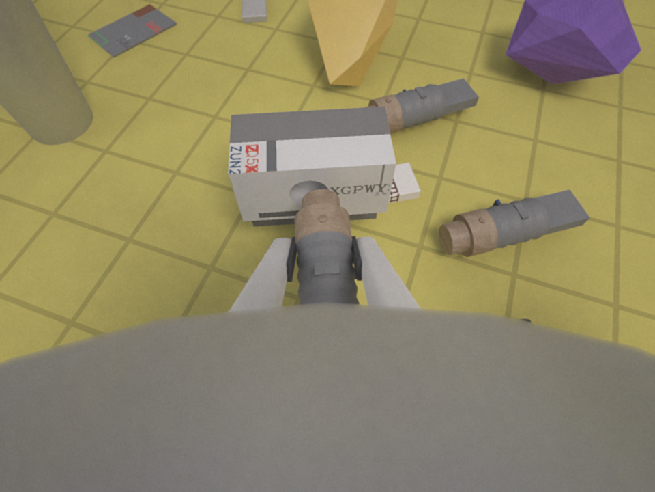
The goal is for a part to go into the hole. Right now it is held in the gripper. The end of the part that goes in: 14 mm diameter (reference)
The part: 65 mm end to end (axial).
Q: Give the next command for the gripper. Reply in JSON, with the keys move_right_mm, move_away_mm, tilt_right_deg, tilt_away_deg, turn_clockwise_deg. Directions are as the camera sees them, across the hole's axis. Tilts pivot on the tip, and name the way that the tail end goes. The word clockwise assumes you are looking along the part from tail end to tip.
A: {"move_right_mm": -4.0, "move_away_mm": 4.5, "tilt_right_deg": 0, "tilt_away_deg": 0, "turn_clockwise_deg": 0}
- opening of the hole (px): (309, 193)
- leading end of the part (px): (320, 200)
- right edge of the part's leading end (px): (338, 199)
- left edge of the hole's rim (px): (289, 194)
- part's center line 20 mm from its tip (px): (324, 248)
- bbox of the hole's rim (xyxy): [289, 180, 328, 205]
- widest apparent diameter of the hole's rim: 40 px
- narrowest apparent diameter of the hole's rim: 24 px
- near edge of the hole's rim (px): (308, 180)
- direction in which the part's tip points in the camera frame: [-0.08, -0.86, 0.51]
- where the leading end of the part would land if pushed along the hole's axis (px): (319, 185)
